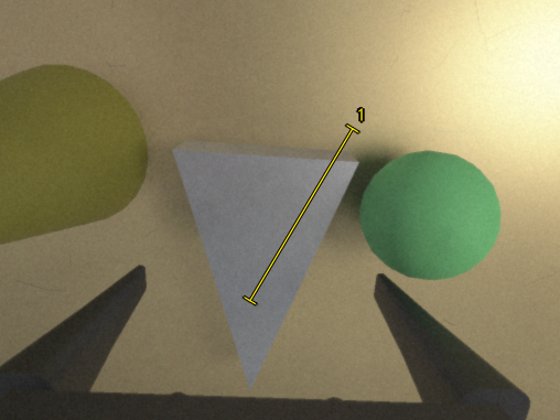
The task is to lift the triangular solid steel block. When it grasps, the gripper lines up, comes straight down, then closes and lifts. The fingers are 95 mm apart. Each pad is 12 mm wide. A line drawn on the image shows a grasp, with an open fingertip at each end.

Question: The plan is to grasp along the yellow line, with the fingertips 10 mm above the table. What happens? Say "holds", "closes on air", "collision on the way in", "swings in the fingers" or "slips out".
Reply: collision on the way in
